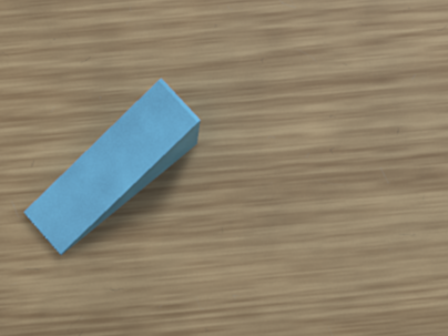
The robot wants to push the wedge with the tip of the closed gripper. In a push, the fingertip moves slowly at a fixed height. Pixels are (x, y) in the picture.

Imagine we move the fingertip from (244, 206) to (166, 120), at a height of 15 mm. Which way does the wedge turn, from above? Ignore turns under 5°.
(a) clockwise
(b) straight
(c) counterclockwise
c
